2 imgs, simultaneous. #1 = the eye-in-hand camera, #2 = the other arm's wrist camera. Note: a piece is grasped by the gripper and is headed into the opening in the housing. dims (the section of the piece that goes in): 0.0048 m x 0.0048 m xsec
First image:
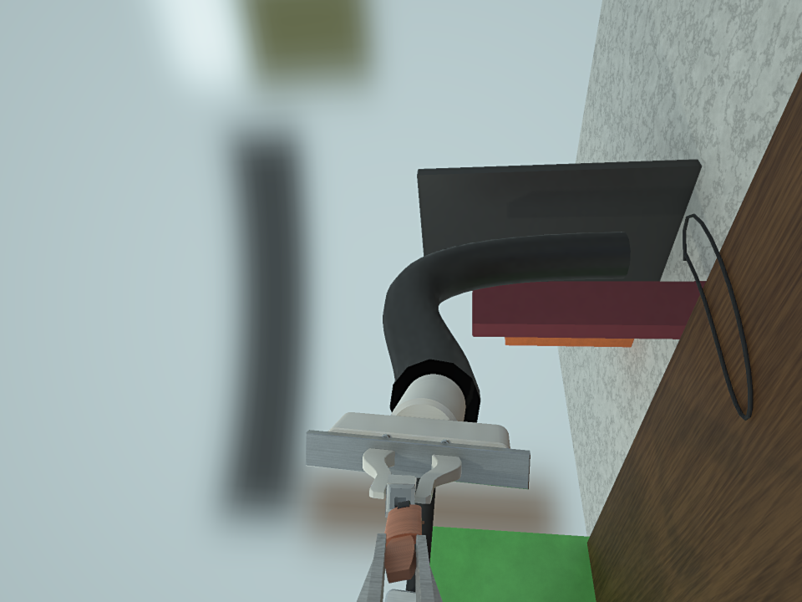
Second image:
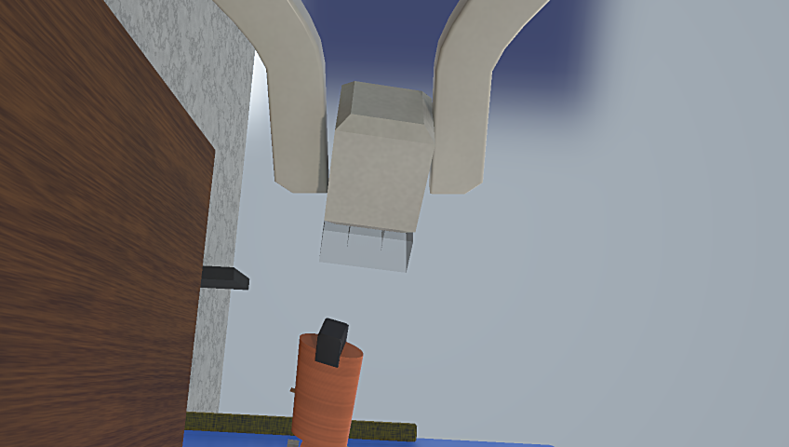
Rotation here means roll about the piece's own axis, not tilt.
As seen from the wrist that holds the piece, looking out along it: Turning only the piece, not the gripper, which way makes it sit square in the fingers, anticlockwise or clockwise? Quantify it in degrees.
13° clockwise
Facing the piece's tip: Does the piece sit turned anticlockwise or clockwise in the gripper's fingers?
clockwise
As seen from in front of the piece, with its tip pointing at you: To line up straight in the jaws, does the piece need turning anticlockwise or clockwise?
anticlockwise
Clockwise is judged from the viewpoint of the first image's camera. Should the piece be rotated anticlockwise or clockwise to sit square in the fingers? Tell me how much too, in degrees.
13° clockwise
